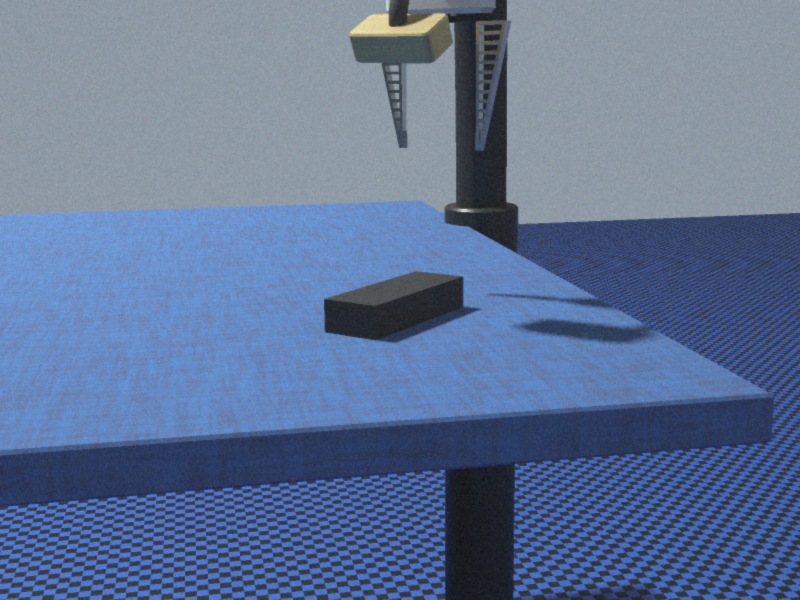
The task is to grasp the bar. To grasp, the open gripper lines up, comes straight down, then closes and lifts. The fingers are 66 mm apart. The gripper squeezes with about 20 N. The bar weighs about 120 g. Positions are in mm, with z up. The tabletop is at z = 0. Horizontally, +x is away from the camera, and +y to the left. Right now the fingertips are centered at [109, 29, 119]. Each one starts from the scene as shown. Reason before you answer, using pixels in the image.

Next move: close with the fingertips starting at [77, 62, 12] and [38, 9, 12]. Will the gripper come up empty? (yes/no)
Open fingertips: [402, 286] and [471, 295]
Their height above the table: 12 mm
Way in: clear.
The fingers overlap it by 13 mm from their tips.
Width at the pads: 43 mm
Once gripped, the pads press on it head-on.
Weight: about 120 g
Center of mass: [397, 303], 55 mm horizontally from the middle of where it's gripped
The pads can hold that.
Answer: no

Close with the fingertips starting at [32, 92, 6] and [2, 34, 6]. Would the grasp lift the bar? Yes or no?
Open fingertips: [362, 305] and [440, 313]
Their height above the table: 6 mm
Way in: clear.
The fingers overlap it by 19 mm from their tips.
Width at the pads: 44 mm
Once gripped, the pads press on it about 5° from head-on.
Weight: about 120 g
Center of mass: [397, 303], 7 mm horizontally from the middle of where it's gripped
The pads can hold that.
Answer: Yes

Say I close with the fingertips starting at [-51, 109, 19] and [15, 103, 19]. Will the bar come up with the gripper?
Open fingertips: [334, 313] and [347, 293]
Their height above the table: 19 mm
Way in: clear.
The fingers overlap it by 5 mm from their tips.
They meet a corner or a slope.
That's too steep for friction to hold.
Answer: No
